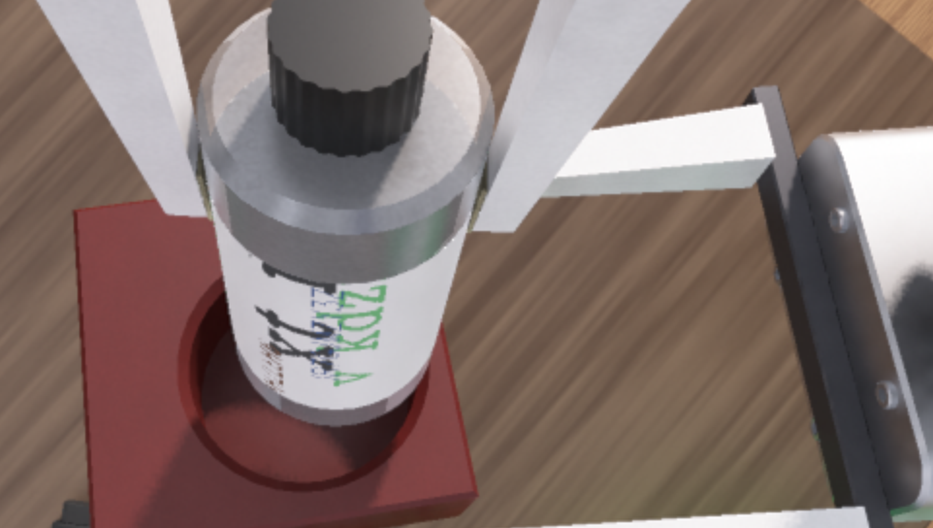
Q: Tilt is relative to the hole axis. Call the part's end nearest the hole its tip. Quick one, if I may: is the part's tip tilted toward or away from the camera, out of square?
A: Toward

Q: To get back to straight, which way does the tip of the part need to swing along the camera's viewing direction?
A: Away from the camera

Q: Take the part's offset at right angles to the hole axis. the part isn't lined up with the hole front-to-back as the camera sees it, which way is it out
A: back, away from the camera

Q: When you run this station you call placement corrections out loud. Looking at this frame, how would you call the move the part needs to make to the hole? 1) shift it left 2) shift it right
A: 1

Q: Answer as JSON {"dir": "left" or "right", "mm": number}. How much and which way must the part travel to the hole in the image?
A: {"dir": "left", "mm": 5.6}

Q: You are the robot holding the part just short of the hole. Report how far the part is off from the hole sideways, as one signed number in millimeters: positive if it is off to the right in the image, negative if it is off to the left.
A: +5.6 mm
